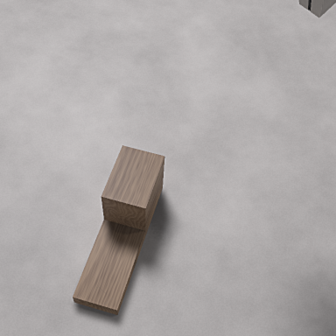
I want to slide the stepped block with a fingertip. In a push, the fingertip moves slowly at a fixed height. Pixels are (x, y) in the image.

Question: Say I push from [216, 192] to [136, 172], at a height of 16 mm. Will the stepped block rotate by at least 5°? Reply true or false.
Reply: true
